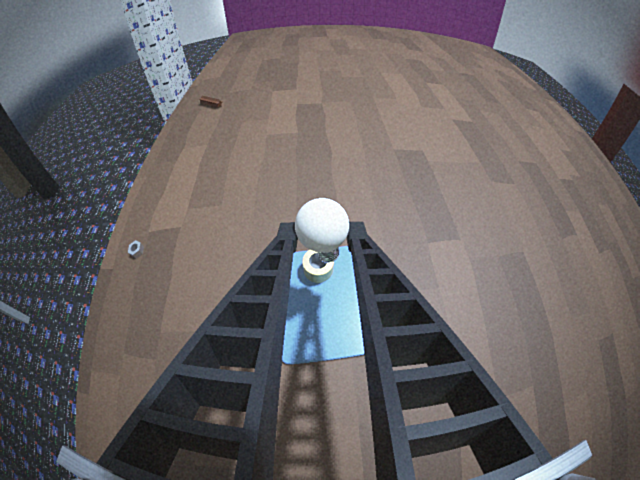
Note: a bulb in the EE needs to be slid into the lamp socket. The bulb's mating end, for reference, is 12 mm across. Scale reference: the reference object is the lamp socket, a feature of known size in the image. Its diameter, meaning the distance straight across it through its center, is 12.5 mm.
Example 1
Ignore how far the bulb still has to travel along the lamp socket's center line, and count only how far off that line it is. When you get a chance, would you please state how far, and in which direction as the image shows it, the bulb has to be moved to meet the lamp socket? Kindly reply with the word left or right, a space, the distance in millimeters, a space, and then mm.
left 6.5 mm
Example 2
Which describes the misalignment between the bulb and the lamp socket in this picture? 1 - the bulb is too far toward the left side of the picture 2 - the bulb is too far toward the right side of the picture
2
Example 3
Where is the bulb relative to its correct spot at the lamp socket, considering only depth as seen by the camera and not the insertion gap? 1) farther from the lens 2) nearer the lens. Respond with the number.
2
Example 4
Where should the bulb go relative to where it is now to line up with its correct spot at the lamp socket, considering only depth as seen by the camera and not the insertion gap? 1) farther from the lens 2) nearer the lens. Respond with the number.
1
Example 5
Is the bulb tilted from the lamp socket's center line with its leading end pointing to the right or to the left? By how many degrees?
8° right
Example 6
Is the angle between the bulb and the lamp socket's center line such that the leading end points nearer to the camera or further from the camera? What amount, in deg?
1° nearer
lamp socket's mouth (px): (318, 260)
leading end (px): (329, 253)
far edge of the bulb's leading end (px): (328, 244)
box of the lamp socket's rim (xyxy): [308, 252, 327, 269]
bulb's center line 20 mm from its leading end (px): (323, 233)
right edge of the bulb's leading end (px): (339, 253)
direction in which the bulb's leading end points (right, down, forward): [0.15, 0.53, 0.83]
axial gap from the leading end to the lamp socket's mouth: 26.7 mm
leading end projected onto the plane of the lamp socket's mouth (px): (328, 274)
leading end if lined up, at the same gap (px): (317, 238)
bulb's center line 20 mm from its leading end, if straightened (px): (329, 233)
